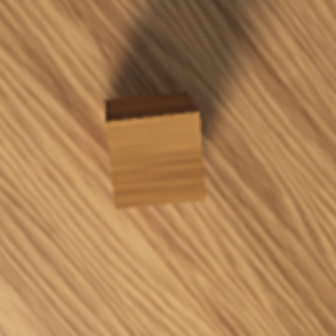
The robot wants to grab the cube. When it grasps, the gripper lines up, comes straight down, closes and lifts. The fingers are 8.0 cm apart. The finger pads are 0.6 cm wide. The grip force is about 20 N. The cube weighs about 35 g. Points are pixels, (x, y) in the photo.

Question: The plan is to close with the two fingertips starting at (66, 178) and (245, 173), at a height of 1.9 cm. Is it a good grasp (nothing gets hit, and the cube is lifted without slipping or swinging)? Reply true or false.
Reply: true
